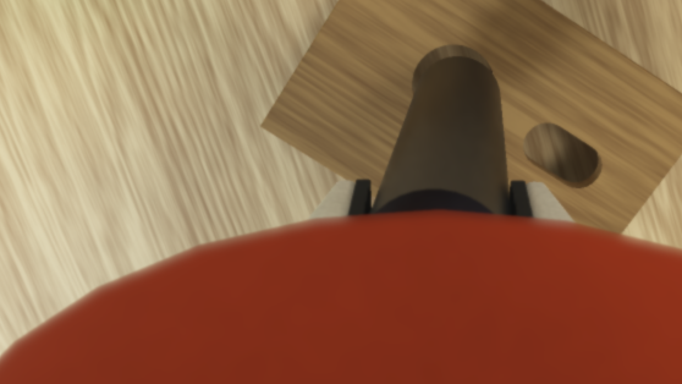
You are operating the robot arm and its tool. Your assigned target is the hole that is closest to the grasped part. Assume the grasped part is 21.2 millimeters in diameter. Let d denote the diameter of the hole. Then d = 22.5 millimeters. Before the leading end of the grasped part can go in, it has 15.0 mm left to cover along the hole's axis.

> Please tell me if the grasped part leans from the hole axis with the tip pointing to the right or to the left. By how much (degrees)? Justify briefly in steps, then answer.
Tip at [457, 97]
50 mm back along its center line: [447, 172]
If it were straight, that would be at [464, 162]
The difference has a component of 16.3 px to the left
At about 5.61 px/mm, that's 16.3 / 5.61 = 2.9 mm
Its rear end leans asin(2.9 / 50) = 3° that way, so its tip points to the right
Answer: Right, 3 degrees
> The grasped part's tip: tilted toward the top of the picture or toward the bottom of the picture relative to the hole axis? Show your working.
Tip at [457, 97]
50 mm back along its center line: [447, 172]
If it were straight, that would be at [464, 162]
The difference has a component of 10.3 px toward the bottom of the picture
At about 5.36 px/mm, that's 10.3 / 5.36 = 1.9 mm
Its rear end leans asin(1.9 / 50) = 2° that way, so its tip points toward the top of the picture
Answer: Up
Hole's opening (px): [453, 85]
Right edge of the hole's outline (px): [494, 85]
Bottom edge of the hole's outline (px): [452, 125]
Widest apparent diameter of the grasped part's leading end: 85 px
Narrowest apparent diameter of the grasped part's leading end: 81 px
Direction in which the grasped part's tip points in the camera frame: [0.08, -0.22, 0.97]
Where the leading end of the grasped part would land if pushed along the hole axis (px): [456, 84]
